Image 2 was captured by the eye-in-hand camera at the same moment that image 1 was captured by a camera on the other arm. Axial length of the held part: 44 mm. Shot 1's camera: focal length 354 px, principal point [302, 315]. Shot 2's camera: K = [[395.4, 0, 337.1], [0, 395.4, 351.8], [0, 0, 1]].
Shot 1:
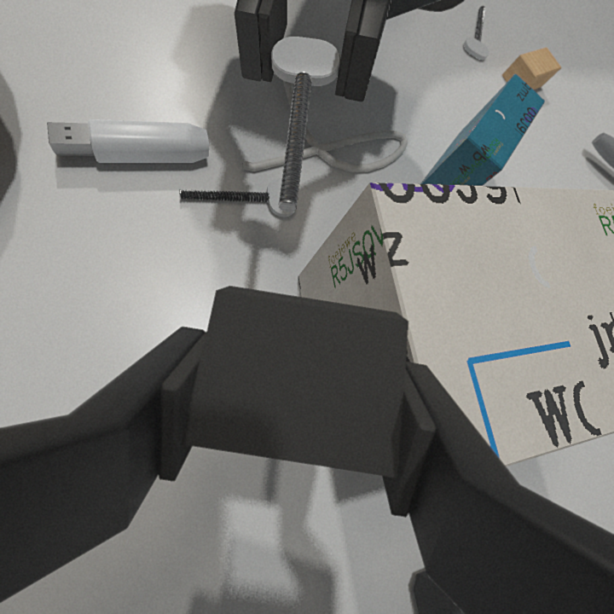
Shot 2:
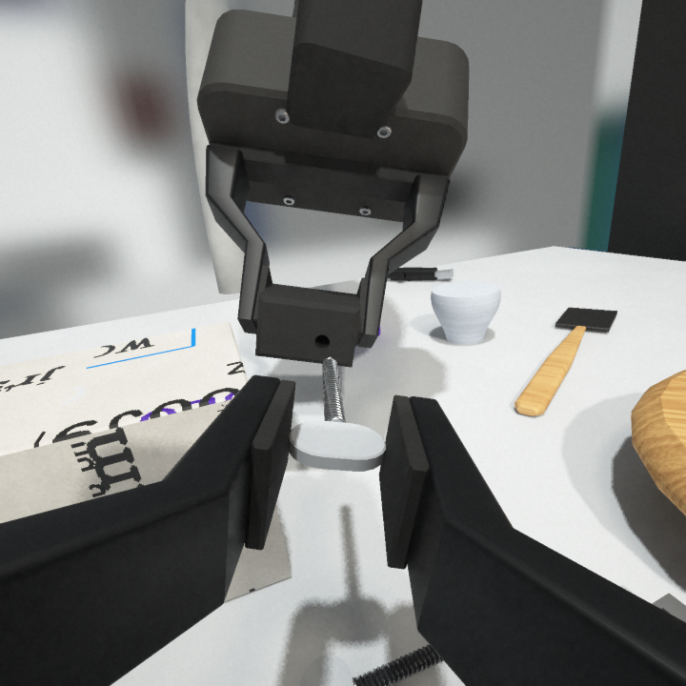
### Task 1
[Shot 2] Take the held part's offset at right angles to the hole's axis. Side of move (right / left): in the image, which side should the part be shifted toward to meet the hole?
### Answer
Left
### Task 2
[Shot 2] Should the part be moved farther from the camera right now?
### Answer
Yes
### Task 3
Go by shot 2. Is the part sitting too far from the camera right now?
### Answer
No
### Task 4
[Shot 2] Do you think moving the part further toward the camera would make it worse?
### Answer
Yes
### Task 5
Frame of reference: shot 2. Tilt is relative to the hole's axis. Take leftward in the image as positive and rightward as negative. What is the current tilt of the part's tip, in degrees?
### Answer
3°
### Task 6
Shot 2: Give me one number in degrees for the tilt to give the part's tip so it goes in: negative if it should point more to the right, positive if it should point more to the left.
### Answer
-3°
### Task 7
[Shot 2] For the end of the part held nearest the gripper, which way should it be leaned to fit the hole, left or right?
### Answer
left
